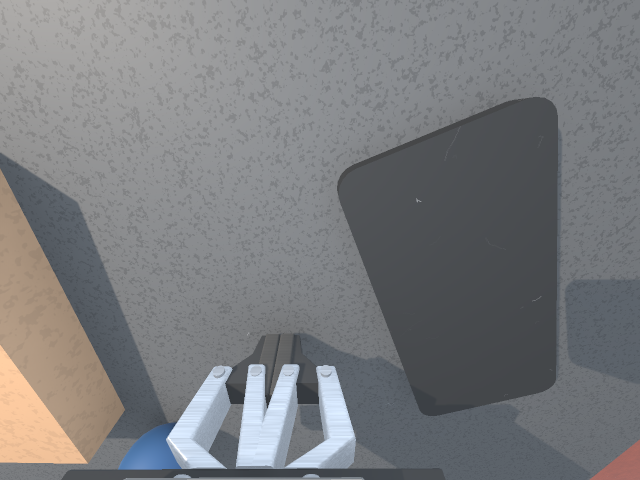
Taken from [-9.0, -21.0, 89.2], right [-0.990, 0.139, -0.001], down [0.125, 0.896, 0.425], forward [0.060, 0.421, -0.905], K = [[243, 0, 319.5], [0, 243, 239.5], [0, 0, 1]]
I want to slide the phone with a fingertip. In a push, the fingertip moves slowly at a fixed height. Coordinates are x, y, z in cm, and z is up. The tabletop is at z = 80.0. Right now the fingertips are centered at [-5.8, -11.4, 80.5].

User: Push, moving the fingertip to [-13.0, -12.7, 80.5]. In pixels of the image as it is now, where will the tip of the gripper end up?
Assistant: [430, 309]

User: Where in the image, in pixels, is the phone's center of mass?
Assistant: [462, 300]

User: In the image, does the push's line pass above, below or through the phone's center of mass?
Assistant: Through it

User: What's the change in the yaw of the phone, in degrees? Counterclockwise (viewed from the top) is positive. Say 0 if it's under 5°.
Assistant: 0

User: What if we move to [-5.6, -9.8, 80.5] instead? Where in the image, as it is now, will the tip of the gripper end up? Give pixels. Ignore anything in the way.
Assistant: [285, 367]

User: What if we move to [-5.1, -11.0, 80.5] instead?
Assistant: [271, 352]
